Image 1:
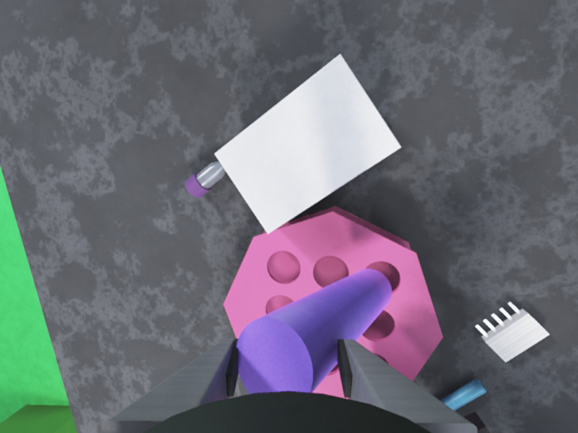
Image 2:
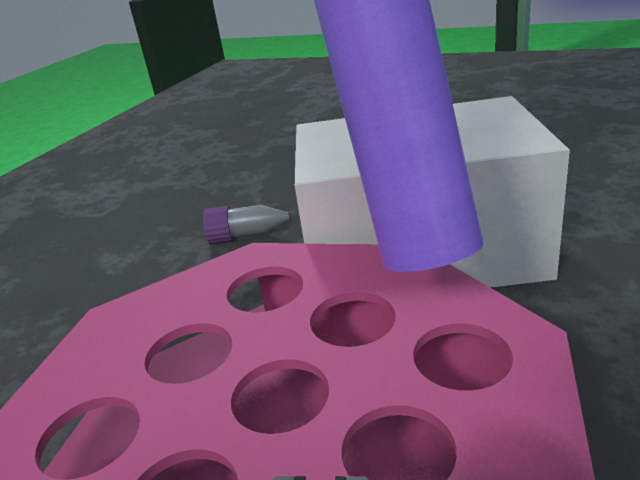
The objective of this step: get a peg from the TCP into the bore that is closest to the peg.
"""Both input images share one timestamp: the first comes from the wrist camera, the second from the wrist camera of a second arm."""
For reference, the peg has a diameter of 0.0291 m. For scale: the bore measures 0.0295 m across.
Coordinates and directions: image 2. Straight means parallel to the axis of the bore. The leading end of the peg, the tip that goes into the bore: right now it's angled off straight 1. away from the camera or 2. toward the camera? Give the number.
2
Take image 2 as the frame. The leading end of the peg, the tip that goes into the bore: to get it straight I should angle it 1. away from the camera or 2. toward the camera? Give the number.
1
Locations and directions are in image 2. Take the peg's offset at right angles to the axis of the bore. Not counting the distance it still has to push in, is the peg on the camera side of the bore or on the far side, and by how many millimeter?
On the far side, 7 mm.
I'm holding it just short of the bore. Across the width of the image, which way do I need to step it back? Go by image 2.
To the right.
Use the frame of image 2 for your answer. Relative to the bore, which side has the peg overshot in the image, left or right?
Left
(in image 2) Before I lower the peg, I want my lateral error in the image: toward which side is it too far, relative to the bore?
The left.
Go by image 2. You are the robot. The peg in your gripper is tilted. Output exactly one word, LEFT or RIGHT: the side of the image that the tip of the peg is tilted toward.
RIGHT
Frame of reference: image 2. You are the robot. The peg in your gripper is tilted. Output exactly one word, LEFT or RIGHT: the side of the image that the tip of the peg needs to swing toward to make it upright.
LEFT
